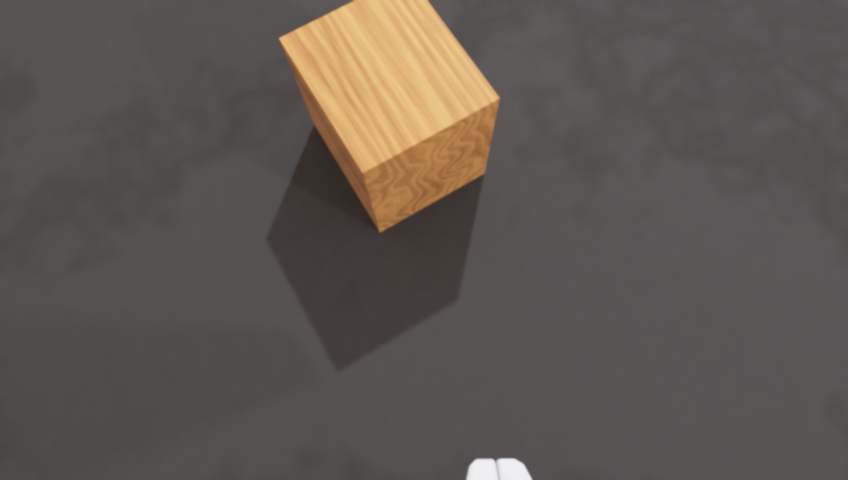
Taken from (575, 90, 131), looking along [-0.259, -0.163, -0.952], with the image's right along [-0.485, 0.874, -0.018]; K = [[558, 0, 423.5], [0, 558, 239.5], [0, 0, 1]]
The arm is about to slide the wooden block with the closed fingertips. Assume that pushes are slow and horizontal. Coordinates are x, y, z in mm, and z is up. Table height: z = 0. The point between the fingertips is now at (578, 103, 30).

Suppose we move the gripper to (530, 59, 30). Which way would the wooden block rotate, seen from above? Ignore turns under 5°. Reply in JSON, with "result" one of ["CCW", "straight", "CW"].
{"result": "straight"}
